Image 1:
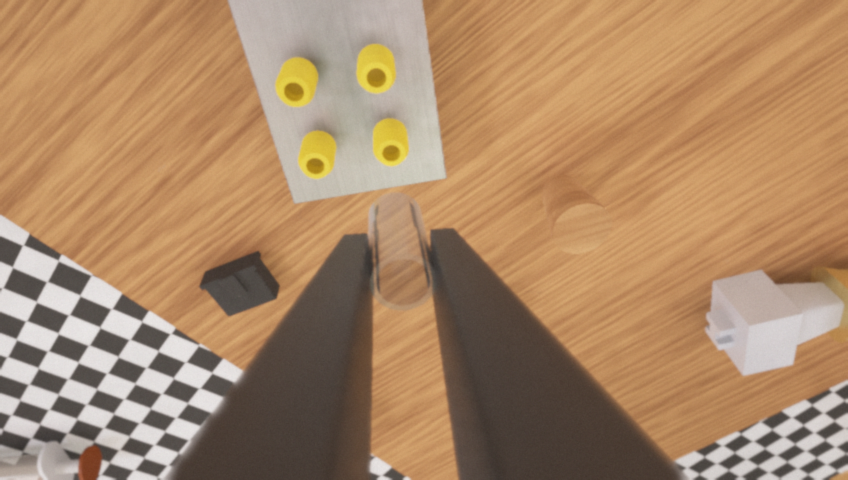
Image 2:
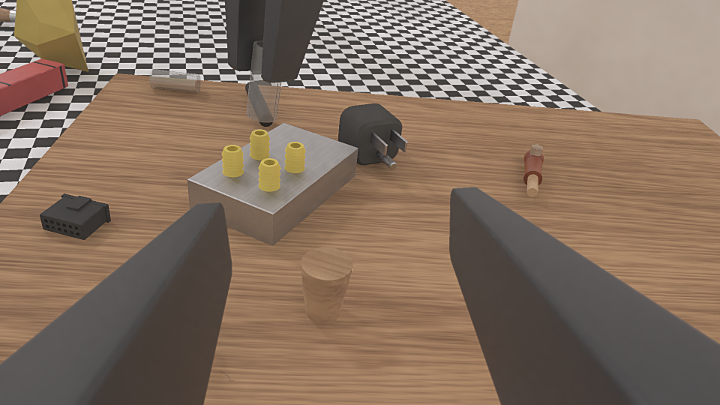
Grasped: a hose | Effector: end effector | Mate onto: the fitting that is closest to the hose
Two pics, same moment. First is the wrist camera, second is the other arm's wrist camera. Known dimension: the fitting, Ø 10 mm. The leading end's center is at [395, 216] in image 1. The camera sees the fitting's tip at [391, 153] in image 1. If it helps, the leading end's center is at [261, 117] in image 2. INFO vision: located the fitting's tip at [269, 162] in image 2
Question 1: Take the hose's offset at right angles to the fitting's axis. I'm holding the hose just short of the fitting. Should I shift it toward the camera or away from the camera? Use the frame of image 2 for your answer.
I should shift it away from the camera.

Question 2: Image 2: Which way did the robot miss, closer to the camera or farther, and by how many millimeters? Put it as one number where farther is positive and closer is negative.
-3.7 mm

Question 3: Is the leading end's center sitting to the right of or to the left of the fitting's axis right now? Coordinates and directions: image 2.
left

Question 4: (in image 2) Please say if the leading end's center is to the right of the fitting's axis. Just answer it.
no

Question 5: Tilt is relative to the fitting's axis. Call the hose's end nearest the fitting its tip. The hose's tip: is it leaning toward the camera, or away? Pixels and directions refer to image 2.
toward

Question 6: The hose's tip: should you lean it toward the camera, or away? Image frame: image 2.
away

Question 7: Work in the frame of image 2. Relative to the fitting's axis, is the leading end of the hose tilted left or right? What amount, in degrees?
left, 6°

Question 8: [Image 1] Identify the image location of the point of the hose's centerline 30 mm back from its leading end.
[403, 281]

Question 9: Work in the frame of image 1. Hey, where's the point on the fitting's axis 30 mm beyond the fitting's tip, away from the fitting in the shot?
[395, 210]

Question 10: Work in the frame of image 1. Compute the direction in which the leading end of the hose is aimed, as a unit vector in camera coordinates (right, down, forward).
[-0.10, -0.46, 0.88]

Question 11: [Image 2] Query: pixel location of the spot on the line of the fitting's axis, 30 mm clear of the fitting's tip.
[270, 100]

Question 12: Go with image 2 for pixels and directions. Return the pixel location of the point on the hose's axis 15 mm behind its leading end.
[265, 82]

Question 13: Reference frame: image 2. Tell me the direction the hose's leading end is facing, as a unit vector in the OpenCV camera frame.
[-0.19, 0.87, 0.46]

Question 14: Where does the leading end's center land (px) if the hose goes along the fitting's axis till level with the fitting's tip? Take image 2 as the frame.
[261, 166]

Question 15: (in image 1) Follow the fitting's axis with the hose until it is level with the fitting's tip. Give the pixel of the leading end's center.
[391, 170]

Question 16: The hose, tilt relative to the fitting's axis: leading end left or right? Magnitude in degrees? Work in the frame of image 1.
left, 1°

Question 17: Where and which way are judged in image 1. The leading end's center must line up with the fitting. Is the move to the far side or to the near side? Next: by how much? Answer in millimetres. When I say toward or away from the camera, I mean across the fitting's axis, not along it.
near side, 5.2 mm

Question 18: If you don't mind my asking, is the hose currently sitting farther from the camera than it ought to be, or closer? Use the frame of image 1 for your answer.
farther
